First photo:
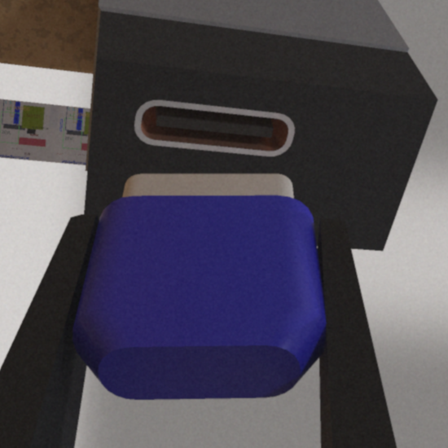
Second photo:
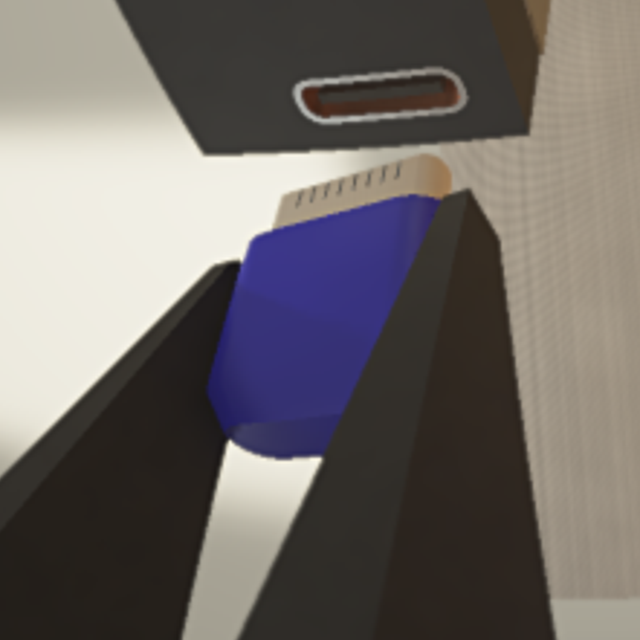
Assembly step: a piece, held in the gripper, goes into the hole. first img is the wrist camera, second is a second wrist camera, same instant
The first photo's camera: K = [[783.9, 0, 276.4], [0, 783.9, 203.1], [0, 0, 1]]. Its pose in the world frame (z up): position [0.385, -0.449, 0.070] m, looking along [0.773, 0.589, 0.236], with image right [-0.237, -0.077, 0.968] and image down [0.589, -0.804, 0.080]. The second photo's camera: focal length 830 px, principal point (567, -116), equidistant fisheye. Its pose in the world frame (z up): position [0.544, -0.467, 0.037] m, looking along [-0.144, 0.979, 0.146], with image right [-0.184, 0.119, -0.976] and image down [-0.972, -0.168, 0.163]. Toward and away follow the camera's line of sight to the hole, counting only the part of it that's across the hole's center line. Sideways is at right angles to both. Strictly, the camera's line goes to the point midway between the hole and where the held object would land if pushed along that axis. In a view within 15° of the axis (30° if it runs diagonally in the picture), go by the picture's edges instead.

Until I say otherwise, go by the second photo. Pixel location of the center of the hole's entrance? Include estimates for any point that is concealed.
(377, 97)

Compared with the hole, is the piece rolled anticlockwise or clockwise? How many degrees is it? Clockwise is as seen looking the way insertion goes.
Anticlockwise, 10.3°

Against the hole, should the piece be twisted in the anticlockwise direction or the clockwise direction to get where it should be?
clockwise

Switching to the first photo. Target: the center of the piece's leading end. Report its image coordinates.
(209, 191)

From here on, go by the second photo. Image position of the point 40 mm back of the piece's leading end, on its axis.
(320, 429)

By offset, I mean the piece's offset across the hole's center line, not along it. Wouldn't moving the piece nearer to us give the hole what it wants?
No

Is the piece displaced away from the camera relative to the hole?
No

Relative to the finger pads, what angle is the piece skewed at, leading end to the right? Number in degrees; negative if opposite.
2.7

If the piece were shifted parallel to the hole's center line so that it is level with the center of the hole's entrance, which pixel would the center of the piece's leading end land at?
(394, 95)

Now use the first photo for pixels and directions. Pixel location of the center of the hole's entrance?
(216, 129)

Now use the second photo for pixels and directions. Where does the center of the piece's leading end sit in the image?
(362, 189)

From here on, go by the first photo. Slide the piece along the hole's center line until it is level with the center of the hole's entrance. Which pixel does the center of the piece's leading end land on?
(200, 127)

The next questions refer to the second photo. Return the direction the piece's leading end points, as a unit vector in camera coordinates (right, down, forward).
[-0.05, -0.43, 0.90]

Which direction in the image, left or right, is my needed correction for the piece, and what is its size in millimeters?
Left, 2.5 mm

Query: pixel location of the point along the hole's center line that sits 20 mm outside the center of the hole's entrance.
(347, 183)

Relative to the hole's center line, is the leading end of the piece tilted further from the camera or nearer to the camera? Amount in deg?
Further, 3.4°

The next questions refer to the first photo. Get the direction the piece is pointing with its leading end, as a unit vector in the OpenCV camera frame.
[-0.04, -0.58, 0.82]

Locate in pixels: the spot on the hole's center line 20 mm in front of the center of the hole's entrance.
(225, 188)

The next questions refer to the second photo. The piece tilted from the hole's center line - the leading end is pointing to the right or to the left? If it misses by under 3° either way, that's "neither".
Left

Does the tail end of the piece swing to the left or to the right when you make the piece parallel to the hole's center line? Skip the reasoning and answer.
Left

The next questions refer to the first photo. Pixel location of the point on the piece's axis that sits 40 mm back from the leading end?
(200, 366)

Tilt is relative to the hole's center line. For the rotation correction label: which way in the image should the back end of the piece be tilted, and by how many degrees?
Right, 5.9°
